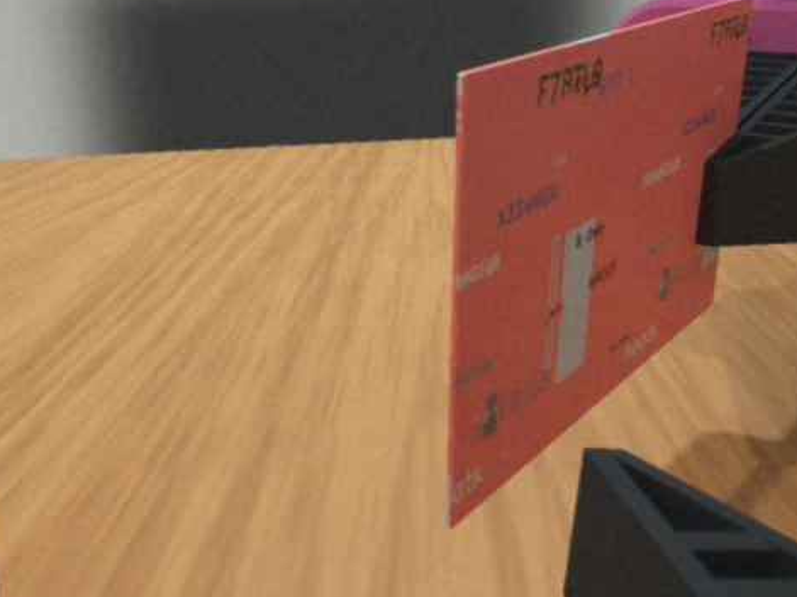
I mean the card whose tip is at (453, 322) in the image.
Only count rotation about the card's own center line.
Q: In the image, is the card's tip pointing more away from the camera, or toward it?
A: Toward
